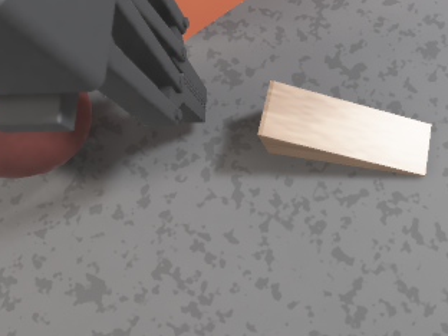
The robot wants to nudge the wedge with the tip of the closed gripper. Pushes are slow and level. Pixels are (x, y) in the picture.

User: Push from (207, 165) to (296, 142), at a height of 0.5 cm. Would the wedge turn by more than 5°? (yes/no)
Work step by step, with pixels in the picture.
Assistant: In the picture, it goes mostly right.
The center of mass is at (328, 130).
The push's line passes through the center of mass.
Pushing right, through the center of mass, slides it with almost no turn.
Answer: no
